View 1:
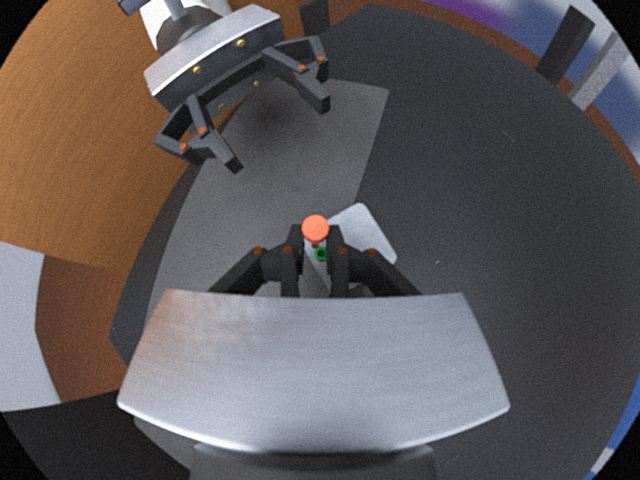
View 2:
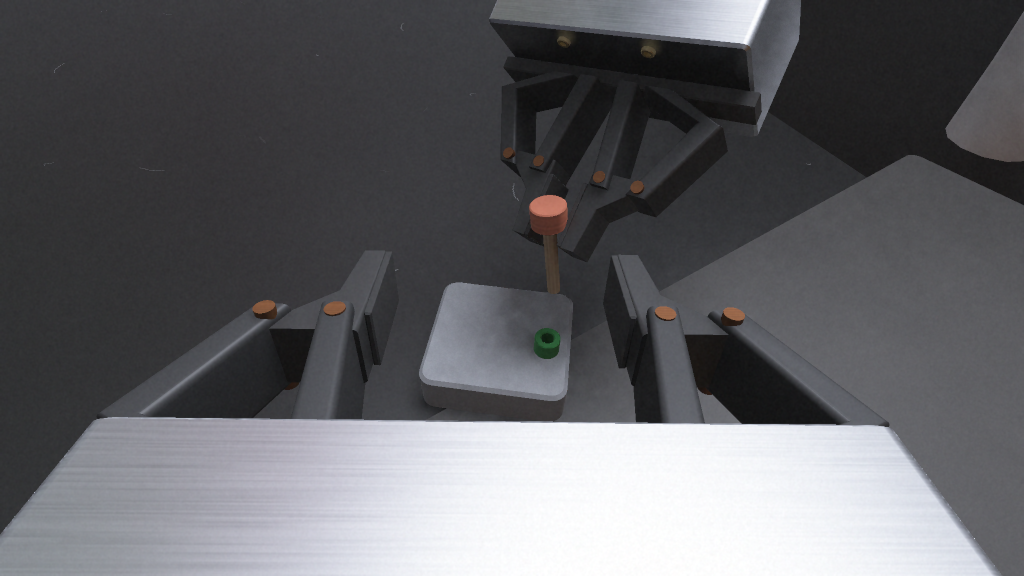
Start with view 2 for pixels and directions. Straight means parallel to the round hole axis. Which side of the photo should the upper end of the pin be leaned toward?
The right.
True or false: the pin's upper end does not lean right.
true
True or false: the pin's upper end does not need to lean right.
false
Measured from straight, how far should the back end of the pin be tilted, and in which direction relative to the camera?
3°, toward the camera
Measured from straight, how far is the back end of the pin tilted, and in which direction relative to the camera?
3°, away from the camera
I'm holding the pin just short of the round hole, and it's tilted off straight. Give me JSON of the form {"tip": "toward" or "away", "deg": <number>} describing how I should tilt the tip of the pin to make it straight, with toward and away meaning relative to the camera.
{"tip": "away", "deg": 3}
